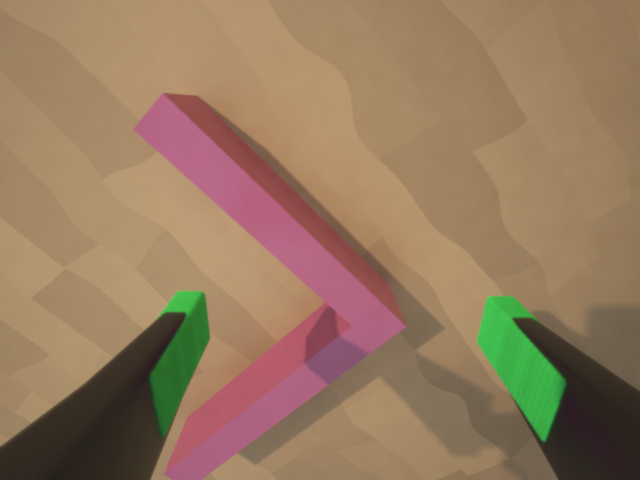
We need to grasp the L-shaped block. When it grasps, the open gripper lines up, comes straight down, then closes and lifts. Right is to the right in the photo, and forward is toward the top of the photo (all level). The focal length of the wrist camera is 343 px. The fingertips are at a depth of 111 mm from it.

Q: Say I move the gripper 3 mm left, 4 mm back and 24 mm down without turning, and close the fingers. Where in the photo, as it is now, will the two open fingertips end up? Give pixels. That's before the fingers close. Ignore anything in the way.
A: (221, 288) and (445, 292)

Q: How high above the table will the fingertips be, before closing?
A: 37 mm

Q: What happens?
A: The fingers miss it, and close on air.
